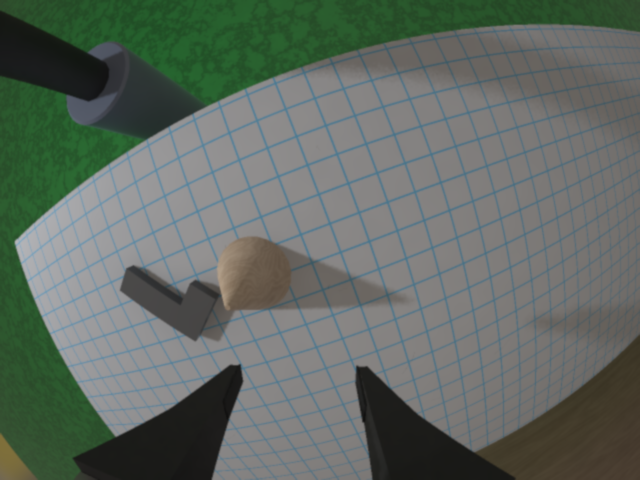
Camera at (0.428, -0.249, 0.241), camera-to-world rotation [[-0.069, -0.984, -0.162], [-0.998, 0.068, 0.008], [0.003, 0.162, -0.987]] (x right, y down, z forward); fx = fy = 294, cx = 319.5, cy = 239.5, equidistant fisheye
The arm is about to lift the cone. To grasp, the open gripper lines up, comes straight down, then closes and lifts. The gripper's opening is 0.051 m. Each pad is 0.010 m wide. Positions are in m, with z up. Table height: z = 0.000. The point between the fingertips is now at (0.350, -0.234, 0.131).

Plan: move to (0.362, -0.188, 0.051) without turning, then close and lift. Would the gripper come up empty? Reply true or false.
false
